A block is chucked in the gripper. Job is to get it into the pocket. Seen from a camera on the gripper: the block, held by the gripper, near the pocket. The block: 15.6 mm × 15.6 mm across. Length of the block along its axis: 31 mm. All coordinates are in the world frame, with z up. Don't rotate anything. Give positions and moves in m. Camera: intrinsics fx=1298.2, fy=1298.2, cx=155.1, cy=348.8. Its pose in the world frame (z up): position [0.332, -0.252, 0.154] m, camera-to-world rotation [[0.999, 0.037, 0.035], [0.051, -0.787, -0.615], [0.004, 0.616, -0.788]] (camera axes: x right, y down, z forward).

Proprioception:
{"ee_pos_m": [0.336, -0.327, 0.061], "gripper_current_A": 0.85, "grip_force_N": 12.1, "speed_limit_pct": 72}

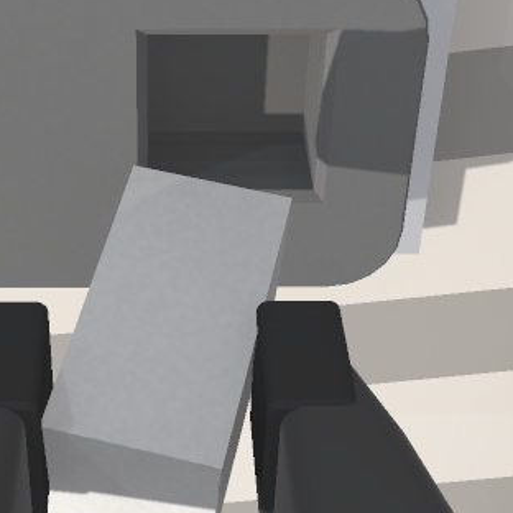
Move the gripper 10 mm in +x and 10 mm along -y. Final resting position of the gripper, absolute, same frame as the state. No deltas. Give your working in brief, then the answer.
Now at [0.336, -0.327, 0.061]
Move by [0.010, -0.010, 0.000]
x: 0.336 + 0.010 = 0.346
y: -0.327 - 0.010 = -0.337
z: 0.061 + 0.000 = 0.061
=> [0.346, -0.337, 0.061]
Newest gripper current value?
0.85 A
